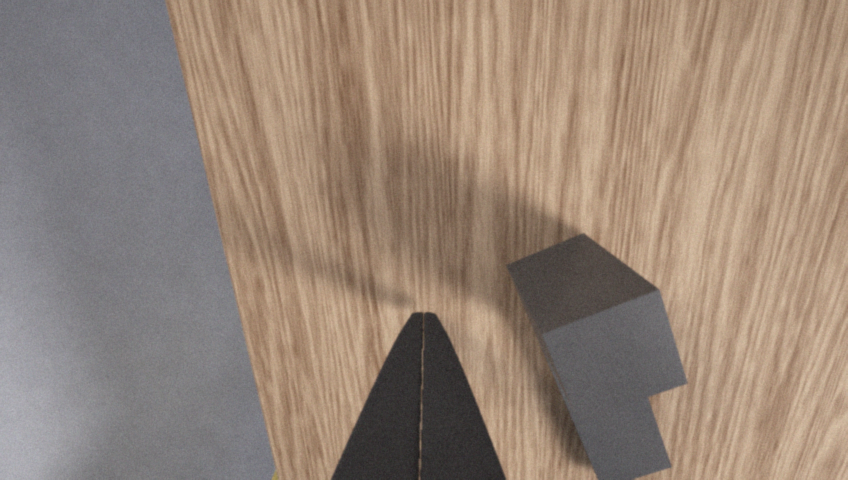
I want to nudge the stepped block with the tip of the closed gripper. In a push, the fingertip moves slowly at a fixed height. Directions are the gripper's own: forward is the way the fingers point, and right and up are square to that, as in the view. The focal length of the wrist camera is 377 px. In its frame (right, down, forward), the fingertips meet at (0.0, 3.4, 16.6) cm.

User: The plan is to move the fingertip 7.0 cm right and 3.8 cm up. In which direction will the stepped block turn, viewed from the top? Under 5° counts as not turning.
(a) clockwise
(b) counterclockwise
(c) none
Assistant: a
